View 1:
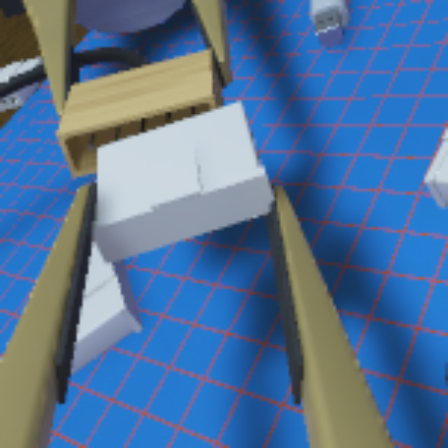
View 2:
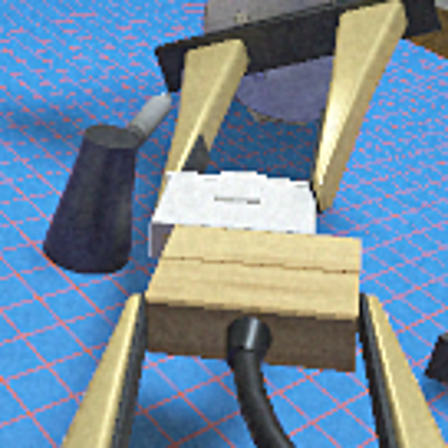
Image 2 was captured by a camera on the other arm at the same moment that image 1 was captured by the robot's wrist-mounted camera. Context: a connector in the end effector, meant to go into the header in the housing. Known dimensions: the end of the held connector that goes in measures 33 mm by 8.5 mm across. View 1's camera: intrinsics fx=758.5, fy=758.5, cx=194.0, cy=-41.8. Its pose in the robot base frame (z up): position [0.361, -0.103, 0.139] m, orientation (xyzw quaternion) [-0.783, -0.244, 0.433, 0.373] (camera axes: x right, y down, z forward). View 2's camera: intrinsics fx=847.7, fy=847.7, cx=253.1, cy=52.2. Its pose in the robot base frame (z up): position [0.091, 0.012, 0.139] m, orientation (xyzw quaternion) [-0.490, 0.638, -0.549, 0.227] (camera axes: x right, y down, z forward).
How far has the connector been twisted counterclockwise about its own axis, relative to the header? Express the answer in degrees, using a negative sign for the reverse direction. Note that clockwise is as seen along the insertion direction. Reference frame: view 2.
2.0
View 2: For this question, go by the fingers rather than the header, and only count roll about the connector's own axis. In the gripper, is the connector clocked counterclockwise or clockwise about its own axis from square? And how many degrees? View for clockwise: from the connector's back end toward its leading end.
counterclockwise, 18.5°
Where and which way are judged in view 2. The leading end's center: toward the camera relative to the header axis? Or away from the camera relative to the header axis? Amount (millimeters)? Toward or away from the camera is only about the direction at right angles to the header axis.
away, 2 mm
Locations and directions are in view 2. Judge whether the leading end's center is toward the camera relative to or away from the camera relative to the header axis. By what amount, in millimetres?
away, 2 mm
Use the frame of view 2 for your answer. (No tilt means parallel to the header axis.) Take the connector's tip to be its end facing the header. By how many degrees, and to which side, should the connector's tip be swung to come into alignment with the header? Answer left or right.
2.4 degrees, left
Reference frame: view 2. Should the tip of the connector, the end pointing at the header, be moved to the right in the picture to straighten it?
No
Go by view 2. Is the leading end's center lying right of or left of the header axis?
left
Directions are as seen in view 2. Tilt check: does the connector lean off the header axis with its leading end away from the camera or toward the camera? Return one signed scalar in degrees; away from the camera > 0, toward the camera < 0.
-6.2
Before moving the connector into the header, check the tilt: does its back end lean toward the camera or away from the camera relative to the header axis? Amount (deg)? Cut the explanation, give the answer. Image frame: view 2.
away, 6.2°
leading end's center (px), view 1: (174, 139)
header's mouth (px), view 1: (141, 137)
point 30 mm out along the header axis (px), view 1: (132, 225)
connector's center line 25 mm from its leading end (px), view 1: (184, 219)
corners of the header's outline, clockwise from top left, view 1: (63, 138), (209, 101), (220, 136), (76, 172)
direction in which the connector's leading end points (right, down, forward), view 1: [-0.10, -0.39, 0.92]
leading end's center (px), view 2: (231, 246)
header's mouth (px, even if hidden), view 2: (266, 257)
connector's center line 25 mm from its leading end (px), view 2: (242, 195)
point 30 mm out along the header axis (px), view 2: (283, 183)
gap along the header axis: 3 mm
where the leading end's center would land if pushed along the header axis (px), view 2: (228, 256)
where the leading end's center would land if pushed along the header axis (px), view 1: (175, 130)
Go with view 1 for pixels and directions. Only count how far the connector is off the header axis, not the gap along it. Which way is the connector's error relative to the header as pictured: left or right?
Right
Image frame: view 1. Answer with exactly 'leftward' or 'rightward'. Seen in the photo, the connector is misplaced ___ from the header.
rightward
